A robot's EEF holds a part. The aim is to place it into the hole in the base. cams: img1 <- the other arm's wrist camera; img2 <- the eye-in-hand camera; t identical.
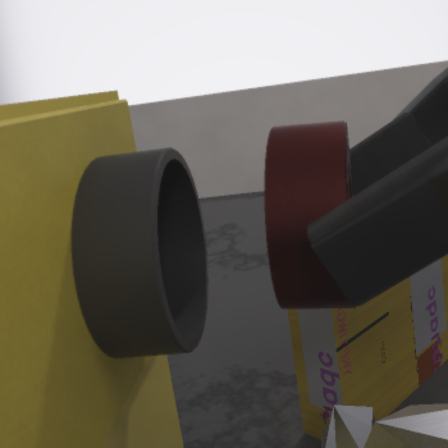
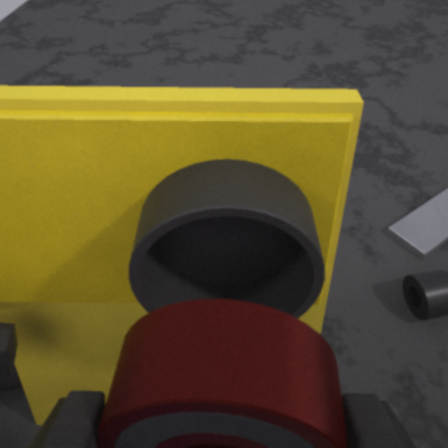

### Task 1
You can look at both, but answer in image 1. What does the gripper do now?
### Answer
Tilt the part's back end 3.6° up in the image and 4.0° away from the camera, pivoting on its leading end. Move the part 4.4 mm down in the image and 1.2 mm away from the camera. Then guide it straight in.
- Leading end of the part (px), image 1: [280, 216]
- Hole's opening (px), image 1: [185, 247]
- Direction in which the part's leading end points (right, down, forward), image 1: [-0.98, 0.06, 0.21]
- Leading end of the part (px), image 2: [227, 365]
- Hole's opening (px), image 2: [226, 280]
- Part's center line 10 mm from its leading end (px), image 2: [222, 430]
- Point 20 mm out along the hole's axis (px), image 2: [227, 371]
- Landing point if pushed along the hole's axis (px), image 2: [227, 266]
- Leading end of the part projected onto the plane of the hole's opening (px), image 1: [181, 227]
